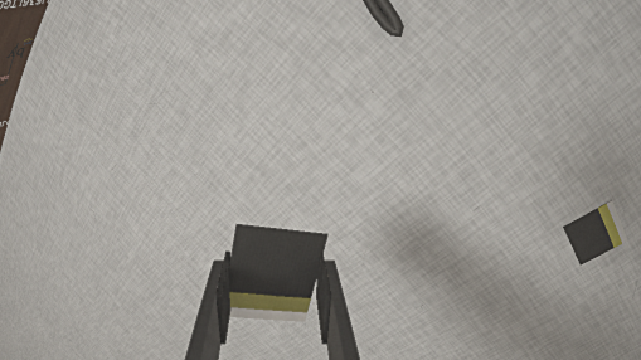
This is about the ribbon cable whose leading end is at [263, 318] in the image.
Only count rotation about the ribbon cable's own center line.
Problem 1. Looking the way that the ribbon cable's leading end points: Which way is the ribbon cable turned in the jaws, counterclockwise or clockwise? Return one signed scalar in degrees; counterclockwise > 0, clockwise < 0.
9
